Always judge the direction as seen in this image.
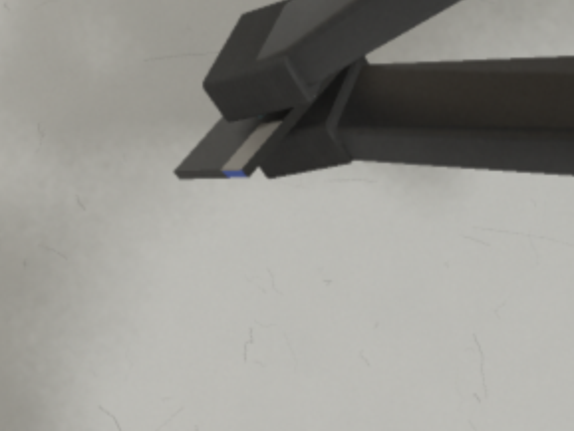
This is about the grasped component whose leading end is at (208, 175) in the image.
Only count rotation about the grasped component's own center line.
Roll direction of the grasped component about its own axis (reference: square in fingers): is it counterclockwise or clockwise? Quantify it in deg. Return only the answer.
Counterclockwise, 9°
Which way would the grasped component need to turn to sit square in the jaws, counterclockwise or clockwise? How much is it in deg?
Clockwise, 9°
